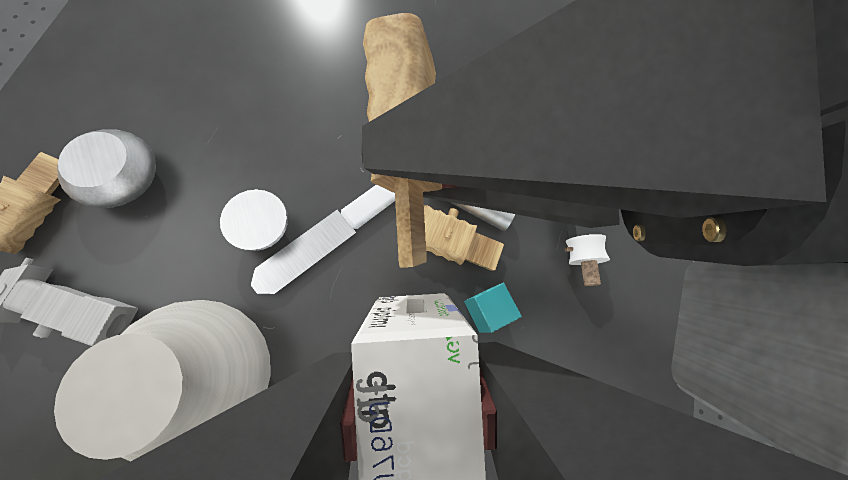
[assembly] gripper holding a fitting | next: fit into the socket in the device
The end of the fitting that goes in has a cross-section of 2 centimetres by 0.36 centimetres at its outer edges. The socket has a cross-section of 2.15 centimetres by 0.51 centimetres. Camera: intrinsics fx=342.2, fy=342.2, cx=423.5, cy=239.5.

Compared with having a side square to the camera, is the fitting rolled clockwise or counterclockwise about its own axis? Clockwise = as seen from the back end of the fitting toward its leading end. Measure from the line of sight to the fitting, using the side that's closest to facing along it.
Clockwise

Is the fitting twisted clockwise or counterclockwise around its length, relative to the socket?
Clockwise

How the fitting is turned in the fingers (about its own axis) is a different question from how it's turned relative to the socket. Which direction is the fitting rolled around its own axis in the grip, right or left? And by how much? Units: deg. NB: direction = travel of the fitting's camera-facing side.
0 degrees
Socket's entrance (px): (415, 305)
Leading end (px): (414, 264)
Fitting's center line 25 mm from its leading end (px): (409, 175)
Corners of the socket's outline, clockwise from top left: (407, 299), (423, 298), (427, 312), (406, 313)
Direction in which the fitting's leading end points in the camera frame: [0.06, 1.00, -0.01]
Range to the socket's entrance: 9.6 cm
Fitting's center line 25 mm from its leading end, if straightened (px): (409, 175)
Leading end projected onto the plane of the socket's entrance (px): (416, 303)
